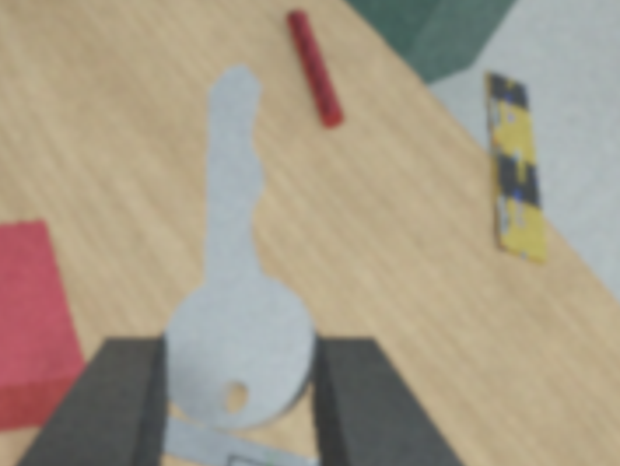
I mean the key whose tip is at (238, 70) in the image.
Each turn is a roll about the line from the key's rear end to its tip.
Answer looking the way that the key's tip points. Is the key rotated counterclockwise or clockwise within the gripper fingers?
counterclockwise

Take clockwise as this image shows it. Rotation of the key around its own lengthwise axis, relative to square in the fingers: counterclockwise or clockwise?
counterclockwise

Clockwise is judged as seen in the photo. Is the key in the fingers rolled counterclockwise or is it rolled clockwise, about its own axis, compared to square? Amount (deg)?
counterclockwise, 22 degrees

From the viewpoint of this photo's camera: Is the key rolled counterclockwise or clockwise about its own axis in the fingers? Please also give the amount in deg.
counterclockwise, 22 degrees
